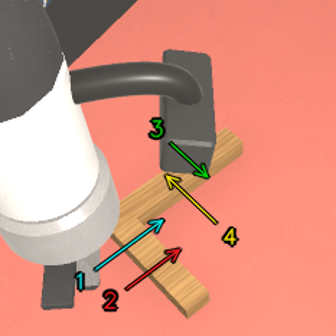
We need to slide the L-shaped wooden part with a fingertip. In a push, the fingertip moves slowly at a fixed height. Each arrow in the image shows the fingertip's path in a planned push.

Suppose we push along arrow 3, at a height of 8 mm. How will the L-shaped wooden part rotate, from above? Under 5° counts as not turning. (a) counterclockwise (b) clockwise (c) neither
b
